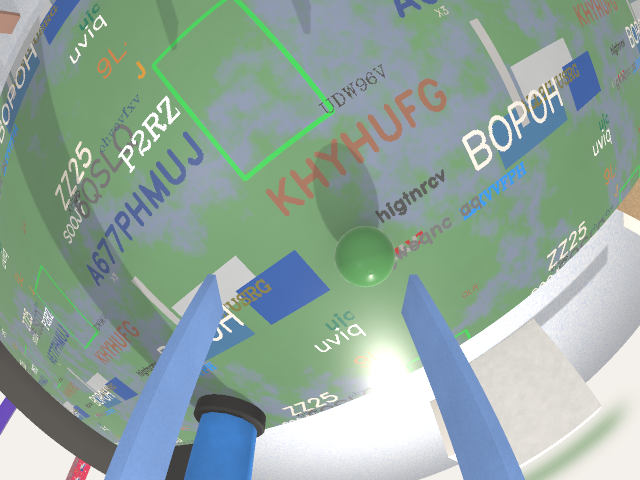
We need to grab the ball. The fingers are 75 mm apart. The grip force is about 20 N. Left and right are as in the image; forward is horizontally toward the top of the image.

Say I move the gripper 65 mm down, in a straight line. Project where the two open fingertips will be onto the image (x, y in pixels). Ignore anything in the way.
(251, 232) and (373, 232)

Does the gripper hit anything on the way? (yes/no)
yes
